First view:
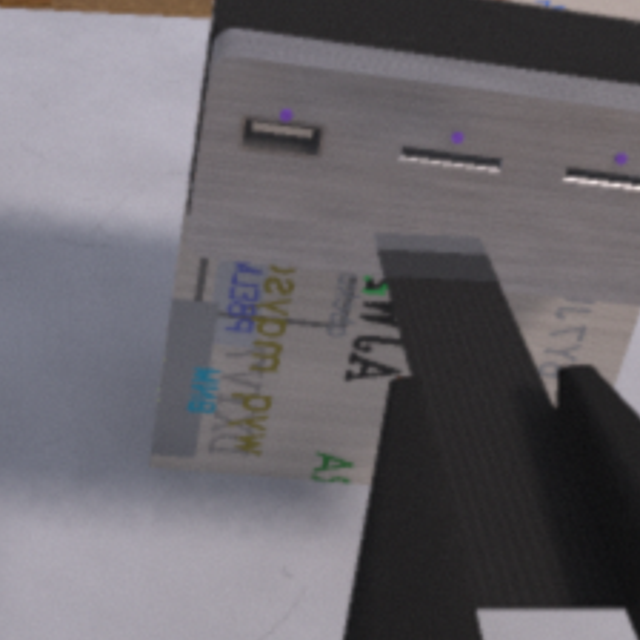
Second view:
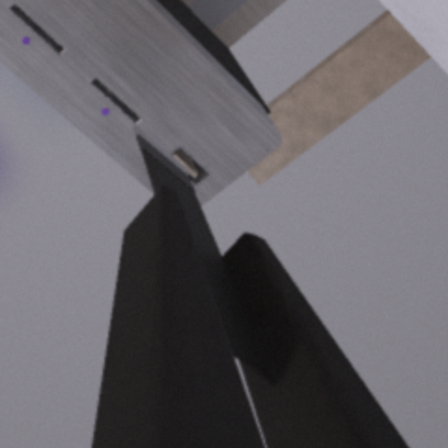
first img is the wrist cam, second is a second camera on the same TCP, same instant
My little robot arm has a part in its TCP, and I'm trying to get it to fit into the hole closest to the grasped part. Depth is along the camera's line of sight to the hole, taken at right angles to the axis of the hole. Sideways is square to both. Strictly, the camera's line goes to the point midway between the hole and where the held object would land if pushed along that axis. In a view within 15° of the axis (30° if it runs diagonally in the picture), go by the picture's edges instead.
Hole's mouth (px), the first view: [451, 158]
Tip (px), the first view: [426, 237]
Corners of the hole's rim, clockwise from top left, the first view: [403, 147], [502, 160], [499, 169], [400, 157]
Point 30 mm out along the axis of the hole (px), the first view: [500, 262]
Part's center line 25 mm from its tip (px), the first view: [471, 362]
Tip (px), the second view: [159, 147]
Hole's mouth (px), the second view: [116, 101]
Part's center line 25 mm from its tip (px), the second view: [185, 216]
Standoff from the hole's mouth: 17.8 mm
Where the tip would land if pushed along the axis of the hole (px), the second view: [147, 106]
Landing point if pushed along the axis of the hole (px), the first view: [406, 178]
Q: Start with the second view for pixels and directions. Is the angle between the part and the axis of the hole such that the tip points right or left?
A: Left
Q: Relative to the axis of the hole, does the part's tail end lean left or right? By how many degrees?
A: 2° right
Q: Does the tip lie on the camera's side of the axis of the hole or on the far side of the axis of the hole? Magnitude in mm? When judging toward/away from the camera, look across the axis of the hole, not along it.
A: 3.4 mm to the far side
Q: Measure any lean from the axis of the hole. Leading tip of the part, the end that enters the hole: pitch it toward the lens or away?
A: Toward the lens
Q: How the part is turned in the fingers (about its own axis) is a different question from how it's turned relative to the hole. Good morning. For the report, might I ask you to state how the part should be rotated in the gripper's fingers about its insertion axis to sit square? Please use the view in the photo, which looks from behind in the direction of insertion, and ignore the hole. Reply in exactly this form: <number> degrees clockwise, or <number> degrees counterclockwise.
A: 10 degrees counterclockwise
